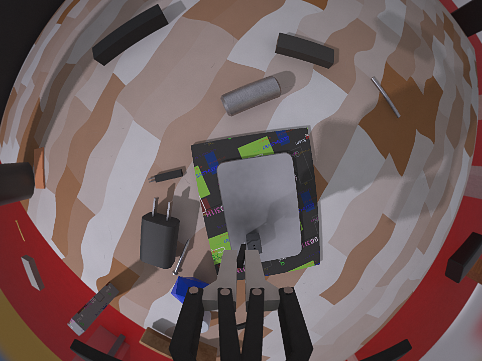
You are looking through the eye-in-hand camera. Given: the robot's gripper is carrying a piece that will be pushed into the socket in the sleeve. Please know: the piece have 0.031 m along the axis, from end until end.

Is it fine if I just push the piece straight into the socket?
Not yet. Swing the piece's back end 6.5° right and 2.3° farther from the camera, pivoting on its tip. Twist it 9.2° counterclockwise, as seen from its back end. Move the piece 6.9 mm right and 3.5 mm farther from the camera. Then push it straight in.
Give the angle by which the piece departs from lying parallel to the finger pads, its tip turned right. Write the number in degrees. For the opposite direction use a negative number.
6.5
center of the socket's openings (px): (254, 247)
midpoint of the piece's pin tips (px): (244, 244)
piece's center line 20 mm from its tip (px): (241, 255)
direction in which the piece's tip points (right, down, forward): [0.11, -0.07, 0.99]
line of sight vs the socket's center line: 25.7°
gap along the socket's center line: 0.2 mm
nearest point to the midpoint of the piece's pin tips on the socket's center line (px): (254, 247)
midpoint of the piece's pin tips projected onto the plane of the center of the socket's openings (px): (244, 244)
